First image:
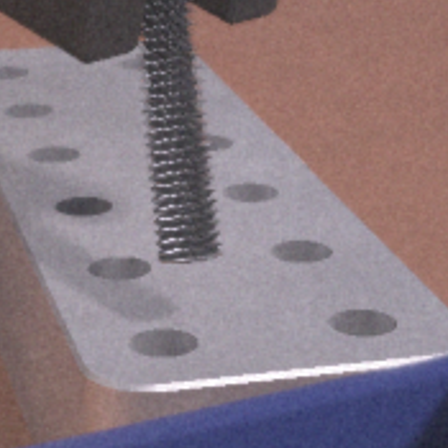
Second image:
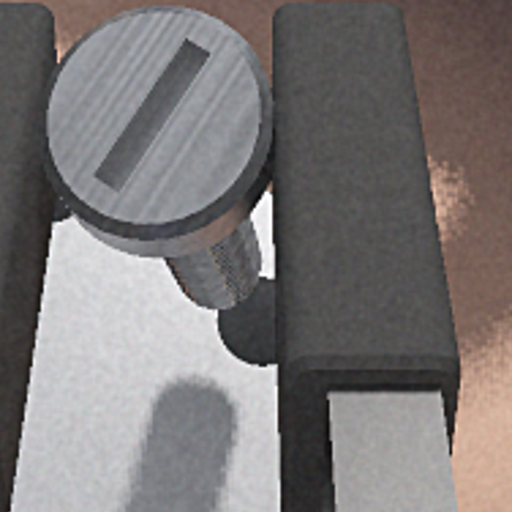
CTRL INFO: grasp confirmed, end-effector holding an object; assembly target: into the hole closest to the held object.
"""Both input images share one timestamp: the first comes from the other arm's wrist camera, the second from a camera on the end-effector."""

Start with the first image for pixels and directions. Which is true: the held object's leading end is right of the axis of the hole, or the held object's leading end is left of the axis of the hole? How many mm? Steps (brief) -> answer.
Bottom at [190, 258], hole at [163, 343]
Gap along the axis ≈ 9.7 mm
Pushed straight in, it lands at [190, 334]
Its miss has a component of 27.1 px right
Scale that way ≈ 8.4 px/mm
Offset = 27.1 / 8.4 = 3.2 mm
So: 3.2 mm right
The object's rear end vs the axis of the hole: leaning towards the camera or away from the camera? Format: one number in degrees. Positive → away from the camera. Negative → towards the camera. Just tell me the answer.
+13
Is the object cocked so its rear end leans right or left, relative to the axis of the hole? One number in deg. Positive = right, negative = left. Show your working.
Bottom at [190, 258]
20 mm back along its center line: [172, 88]
If it were straight, that would be at [190, 93]
The difference has a component of 18.4 px left
At about 8.76 px/mm, that's 18.4 / 8.76 = 2.1 mm
Its rear end leans asin(2.1 / 20) = 6° that way, so its bottom points right
So: -6
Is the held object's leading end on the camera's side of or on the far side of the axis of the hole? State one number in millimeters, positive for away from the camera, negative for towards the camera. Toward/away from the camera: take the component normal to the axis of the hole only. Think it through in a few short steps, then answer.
The first image: bottom at [190, 258], hole at [163, 343]
The second image: bottom at [218, 263], hole at [262, 320]
Let g be the gap along the axis, d the offset away from the first image's camera, and s the offset to the right in the first image
s ≈ 3.2 mm
In the first image it looks 9.9 mm out along the axis: 0.91 g + 0.41 d = 9.9
In the second image it looks 4.4 mm out along the axis: 0.41 g - 0.65 d + 0.64 s = 4.4
Solving: g = 9.7 mm, d = 2.5 mm
So: +2.5
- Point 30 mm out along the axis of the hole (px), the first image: [161, 97]
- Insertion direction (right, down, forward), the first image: [0.00, 0.92, 0.40]
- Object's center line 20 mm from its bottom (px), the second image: [191, 201]
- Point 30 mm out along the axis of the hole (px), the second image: [267, 149]
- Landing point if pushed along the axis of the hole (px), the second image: [218, 313]
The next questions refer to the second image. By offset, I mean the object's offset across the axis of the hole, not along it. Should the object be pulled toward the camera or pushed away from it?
pulled
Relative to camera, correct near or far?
Near
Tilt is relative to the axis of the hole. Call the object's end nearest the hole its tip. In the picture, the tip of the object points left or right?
right
